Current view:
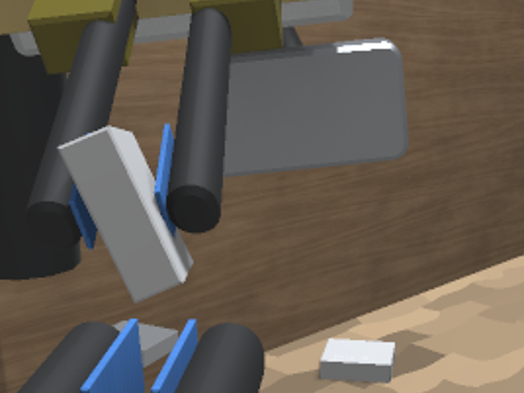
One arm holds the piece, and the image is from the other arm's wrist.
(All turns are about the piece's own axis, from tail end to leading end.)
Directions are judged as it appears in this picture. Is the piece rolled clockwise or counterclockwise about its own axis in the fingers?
Counterclockwise
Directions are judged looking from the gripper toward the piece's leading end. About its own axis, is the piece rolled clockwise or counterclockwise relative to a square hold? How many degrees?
Clockwise, 16 degrees
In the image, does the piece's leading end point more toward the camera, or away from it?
Toward
